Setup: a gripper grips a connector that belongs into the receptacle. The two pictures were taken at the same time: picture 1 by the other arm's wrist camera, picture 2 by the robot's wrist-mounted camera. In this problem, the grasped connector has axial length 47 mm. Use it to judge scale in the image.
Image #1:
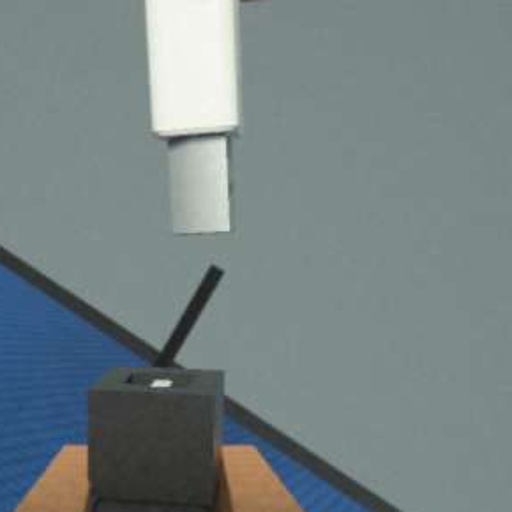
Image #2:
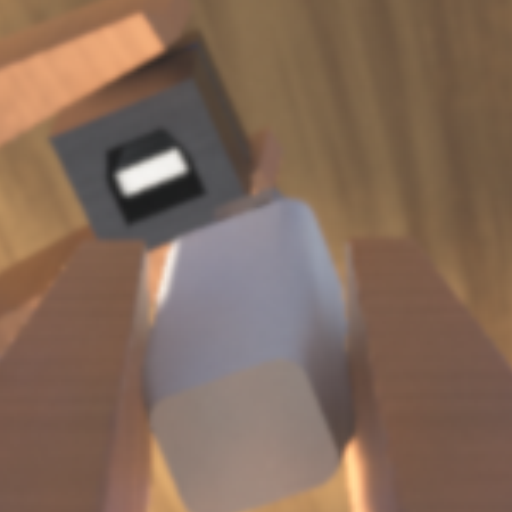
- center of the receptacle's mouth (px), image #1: (160, 379)
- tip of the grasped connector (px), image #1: (204, 233)
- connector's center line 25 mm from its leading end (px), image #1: (194, 27)
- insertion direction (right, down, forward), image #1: [-0.01, 0.98, 0.21]
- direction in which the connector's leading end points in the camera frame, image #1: [0.06, 0.98, 0.19]
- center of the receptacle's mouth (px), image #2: (150, 174)
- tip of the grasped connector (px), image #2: (259, 234)
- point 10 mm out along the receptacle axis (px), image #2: (144, 208)
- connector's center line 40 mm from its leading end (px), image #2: (247, 401)
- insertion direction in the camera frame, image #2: [0.03, -0.30, 0.95]
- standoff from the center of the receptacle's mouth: 0.017 m
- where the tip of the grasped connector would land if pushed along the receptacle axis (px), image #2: (258, 173)
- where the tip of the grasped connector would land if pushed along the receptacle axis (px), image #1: (200, 366)

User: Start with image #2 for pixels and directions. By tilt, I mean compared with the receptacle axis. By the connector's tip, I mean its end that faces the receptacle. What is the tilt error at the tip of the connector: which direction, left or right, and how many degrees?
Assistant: Right, 2°

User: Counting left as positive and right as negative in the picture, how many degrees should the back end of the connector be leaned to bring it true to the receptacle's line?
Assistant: -2°

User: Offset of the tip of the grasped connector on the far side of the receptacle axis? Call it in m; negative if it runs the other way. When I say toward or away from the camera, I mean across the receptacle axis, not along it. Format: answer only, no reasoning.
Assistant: -0.001

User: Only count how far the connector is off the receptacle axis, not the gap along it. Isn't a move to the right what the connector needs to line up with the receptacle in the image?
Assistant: No

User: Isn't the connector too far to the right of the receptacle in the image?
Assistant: Yes

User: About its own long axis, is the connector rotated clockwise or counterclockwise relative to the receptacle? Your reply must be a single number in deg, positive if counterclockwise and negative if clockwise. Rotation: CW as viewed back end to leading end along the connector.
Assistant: -2

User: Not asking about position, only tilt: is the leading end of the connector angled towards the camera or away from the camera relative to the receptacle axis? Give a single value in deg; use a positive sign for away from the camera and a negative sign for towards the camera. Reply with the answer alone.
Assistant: +4

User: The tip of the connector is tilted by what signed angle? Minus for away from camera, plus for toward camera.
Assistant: -4°

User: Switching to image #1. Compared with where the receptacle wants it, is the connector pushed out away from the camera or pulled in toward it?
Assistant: Pushed out

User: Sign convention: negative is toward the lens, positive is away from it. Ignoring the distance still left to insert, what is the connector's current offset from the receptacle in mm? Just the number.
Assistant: 9
